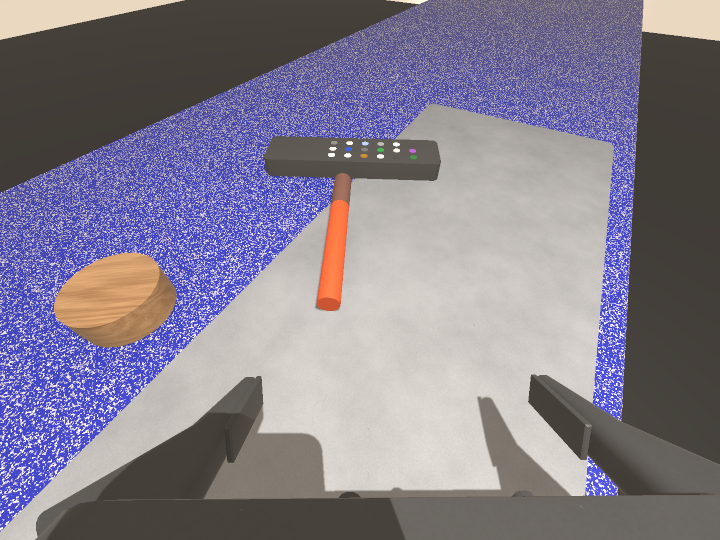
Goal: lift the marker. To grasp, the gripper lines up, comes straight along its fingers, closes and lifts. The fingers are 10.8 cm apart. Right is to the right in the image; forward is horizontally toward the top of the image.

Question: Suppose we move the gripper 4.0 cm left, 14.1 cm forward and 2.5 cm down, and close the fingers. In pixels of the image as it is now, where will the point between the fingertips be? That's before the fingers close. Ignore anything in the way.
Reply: (327, 212)

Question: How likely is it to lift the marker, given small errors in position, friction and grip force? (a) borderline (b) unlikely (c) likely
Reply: b

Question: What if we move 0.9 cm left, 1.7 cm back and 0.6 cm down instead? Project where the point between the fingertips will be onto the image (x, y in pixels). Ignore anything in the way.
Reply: (374, 438)

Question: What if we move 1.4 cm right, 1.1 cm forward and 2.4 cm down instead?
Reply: (418, 381)

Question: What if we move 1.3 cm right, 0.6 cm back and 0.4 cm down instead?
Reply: (428, 407)

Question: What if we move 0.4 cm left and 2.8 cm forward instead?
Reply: (384, 327)
